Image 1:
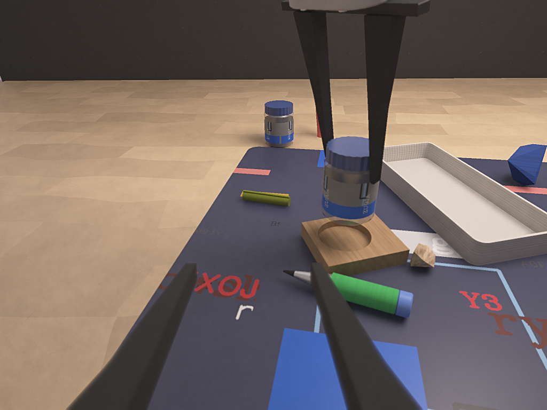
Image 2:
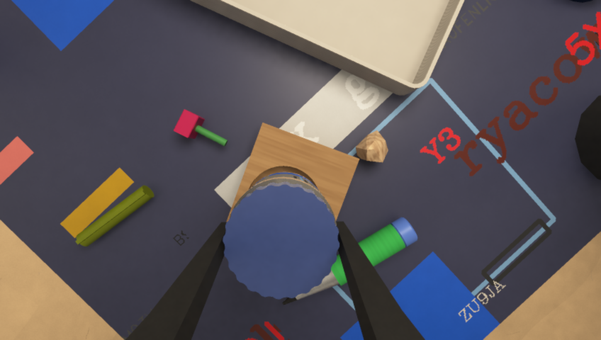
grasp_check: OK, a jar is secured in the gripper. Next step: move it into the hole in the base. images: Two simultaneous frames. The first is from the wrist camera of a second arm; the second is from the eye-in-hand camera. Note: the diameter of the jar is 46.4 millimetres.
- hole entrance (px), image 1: [344, 234]
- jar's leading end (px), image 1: [347, 212]
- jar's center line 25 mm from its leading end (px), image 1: [349, 187]
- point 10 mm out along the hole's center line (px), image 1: [345, 225]
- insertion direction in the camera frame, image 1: [0.02, 0.85, 0.52]
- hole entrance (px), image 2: [283, 203]
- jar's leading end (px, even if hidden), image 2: [284, 211]
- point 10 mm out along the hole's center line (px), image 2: [283, 205]
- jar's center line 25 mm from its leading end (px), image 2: [283, 220]
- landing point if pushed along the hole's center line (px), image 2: [285, 204]
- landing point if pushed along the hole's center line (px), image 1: [344, 235]
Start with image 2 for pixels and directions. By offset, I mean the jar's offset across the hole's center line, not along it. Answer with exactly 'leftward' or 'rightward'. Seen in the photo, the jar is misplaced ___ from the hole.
rightward
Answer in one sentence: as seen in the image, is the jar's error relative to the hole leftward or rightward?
Its error is rightward.
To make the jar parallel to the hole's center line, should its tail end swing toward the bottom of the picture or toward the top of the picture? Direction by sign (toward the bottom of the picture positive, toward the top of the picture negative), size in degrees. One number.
0.0
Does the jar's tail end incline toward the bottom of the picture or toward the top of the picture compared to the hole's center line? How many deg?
0.0°
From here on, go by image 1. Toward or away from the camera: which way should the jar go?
Away from the camera
